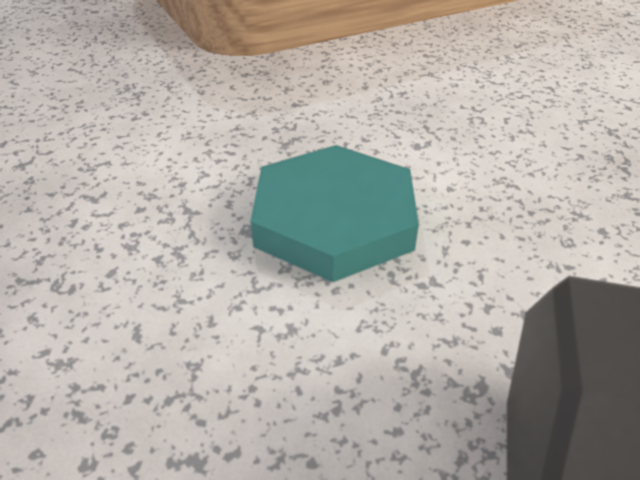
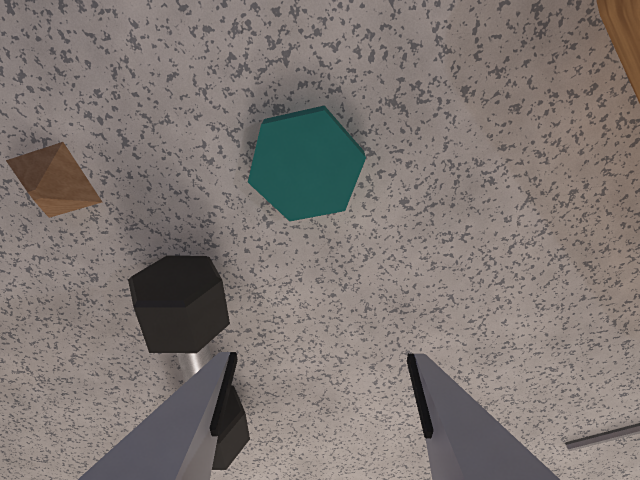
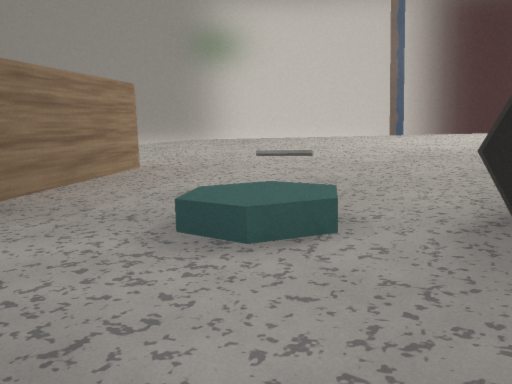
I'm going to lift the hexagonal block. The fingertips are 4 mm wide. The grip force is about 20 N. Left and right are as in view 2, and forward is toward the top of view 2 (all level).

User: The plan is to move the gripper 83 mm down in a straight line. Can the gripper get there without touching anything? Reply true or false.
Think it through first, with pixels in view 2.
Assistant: Path of the gripper's tip: [321, 355] to [323, 238]
Height above the table: 137 mm to 53 mm
Nothing is in the way.
Answer: true
